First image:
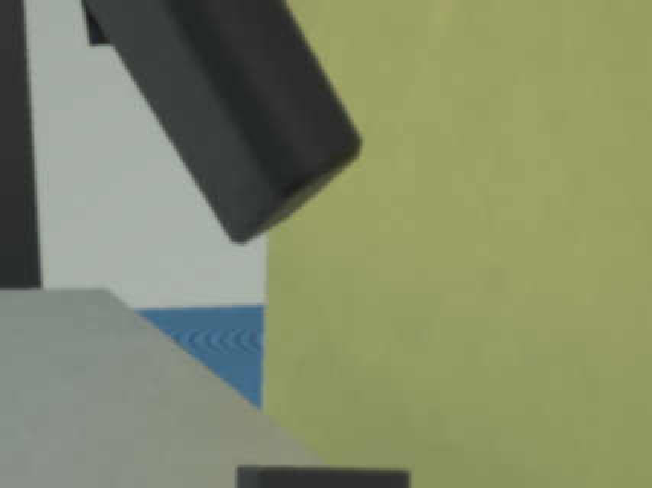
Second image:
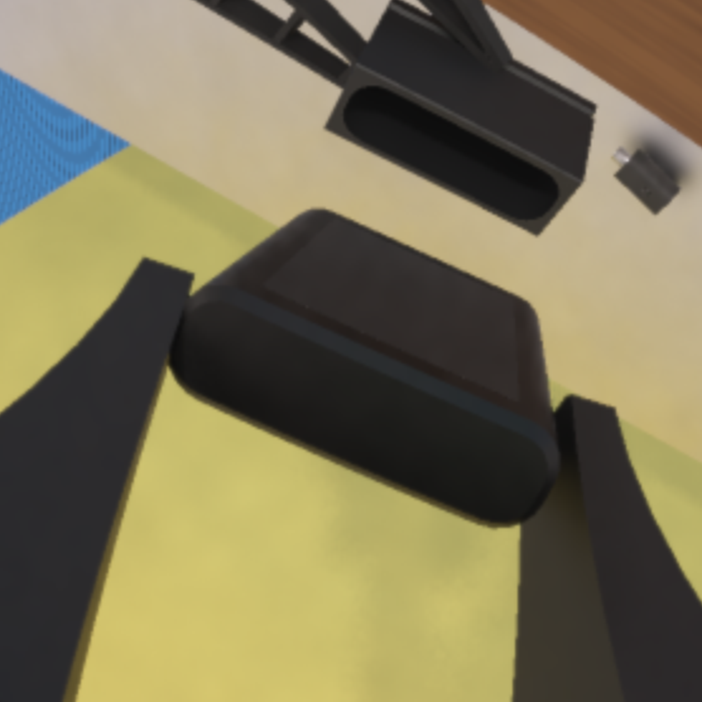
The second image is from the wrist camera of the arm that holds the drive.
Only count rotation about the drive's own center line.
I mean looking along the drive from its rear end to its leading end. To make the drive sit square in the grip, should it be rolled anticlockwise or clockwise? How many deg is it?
3 degrees anticlockwise

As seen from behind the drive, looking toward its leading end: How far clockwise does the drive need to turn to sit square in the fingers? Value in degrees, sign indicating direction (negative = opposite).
-3
